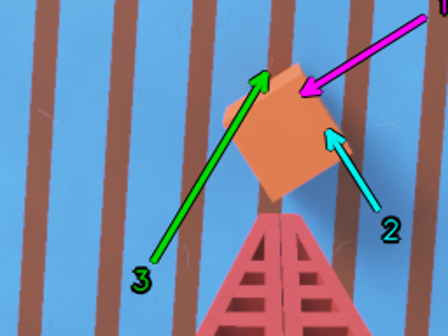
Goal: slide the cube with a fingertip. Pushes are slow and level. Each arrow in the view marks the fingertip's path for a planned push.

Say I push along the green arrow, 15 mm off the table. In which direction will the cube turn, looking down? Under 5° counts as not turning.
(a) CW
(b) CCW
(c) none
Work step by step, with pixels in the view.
The push goes from [153, 260] to [265, 74].
In the view, it goes mostly up.
The center of mass is at [286, 128].
The push's line passes left of the center of mass.
Pushing up, left of the center of mass, turns it clockwise.
Answer: a
